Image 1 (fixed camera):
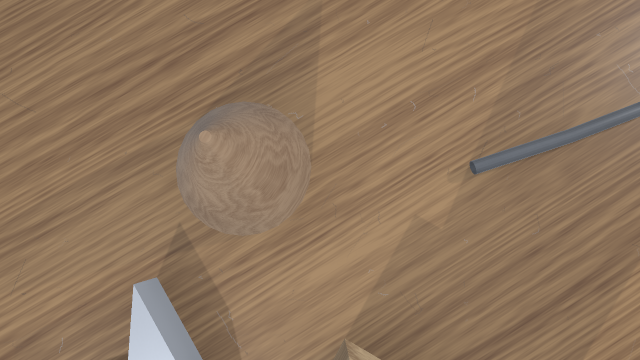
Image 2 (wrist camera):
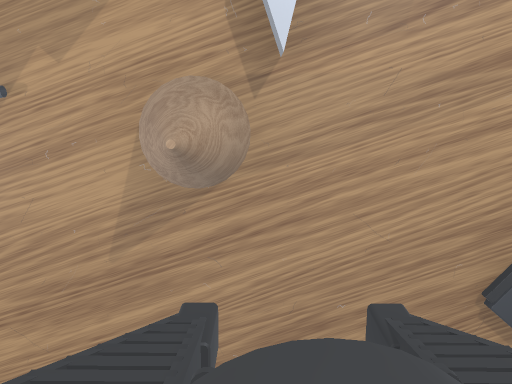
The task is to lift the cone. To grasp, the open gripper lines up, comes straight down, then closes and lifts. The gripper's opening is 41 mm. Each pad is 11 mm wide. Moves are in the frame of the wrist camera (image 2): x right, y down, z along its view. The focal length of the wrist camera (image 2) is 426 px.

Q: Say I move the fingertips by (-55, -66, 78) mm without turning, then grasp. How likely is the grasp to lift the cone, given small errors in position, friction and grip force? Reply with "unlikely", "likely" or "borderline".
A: borderline

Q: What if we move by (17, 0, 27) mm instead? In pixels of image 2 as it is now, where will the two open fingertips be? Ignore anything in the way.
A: (275, 300) and (395, 301)

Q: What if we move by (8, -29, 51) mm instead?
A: (249, 211) and (352, 212)
